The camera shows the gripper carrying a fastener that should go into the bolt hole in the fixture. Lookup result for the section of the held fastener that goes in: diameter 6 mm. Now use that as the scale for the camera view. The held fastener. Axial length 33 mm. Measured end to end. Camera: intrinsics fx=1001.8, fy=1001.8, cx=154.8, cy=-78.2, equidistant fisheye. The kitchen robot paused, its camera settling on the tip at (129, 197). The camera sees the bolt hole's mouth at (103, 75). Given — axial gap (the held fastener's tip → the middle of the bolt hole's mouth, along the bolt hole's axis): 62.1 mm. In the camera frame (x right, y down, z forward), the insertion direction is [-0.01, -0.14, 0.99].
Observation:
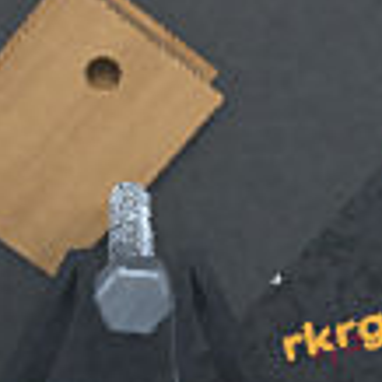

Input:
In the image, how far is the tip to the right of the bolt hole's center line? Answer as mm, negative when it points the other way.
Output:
6.4
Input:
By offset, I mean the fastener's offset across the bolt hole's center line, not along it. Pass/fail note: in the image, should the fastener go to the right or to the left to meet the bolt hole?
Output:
To the left
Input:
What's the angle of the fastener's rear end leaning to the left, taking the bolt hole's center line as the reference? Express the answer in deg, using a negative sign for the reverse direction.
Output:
-2
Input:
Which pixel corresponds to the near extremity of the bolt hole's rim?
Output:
(104, 58)
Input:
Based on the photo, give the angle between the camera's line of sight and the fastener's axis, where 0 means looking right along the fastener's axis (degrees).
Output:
24°
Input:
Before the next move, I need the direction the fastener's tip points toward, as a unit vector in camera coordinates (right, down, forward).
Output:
[-0.04, -0.14, 0.99]
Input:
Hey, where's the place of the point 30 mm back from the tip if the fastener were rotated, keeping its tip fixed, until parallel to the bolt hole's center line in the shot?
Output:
(127, 291)
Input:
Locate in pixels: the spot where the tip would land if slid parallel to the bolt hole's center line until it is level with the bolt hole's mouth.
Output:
(132, 80)
